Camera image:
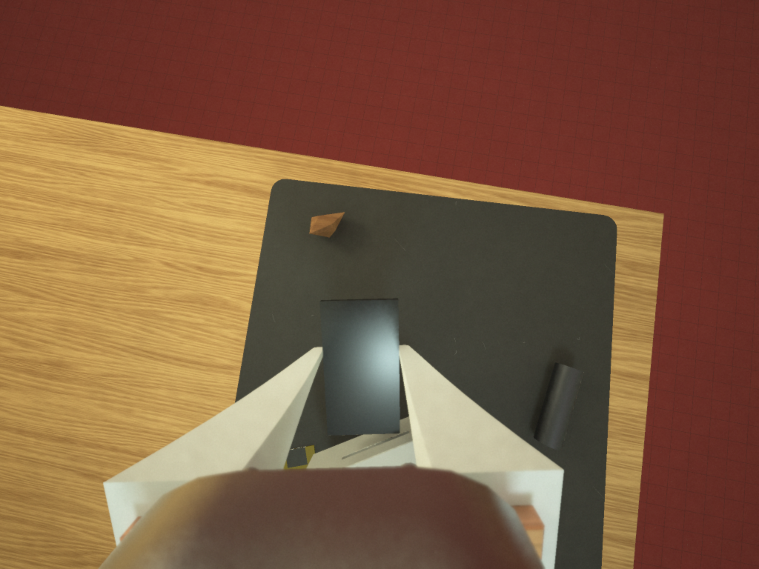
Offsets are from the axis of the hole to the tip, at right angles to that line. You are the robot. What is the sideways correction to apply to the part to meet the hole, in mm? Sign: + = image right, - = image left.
+4.6 mm
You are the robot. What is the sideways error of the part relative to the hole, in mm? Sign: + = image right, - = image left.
-4.6 mm
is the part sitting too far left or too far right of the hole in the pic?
too far left
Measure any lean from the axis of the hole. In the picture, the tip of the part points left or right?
left
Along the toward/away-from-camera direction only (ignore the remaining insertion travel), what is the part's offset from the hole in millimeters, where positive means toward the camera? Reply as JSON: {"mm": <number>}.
{"mm": 4.4}
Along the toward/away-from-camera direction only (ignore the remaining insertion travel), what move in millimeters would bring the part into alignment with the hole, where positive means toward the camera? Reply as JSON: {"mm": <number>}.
{"mm": -4.4}
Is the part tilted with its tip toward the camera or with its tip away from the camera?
It's tilted 20° with its tip away from the camera.
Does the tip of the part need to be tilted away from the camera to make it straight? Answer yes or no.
no
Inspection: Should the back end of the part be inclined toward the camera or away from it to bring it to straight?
The back end should be inclined 20° away from the camera.
